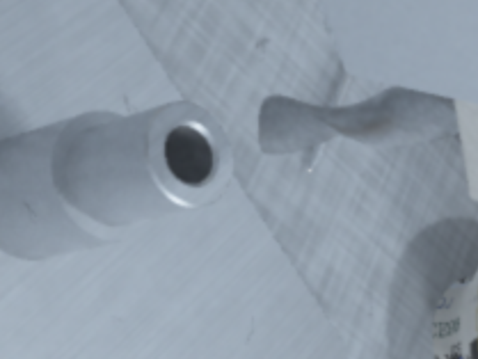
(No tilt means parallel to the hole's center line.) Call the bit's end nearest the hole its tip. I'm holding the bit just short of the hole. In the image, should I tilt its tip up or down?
Down
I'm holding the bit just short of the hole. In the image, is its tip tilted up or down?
Up
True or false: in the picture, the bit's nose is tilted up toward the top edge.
True
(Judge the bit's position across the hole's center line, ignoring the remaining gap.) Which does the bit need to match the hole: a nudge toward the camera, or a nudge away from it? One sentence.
It needs a nudge away from the camera.
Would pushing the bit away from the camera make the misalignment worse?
No
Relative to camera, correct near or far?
Far
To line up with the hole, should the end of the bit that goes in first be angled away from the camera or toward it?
away
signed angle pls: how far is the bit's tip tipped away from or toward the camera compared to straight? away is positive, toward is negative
-9°
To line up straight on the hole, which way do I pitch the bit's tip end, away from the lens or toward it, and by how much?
Away from the lens, 9°
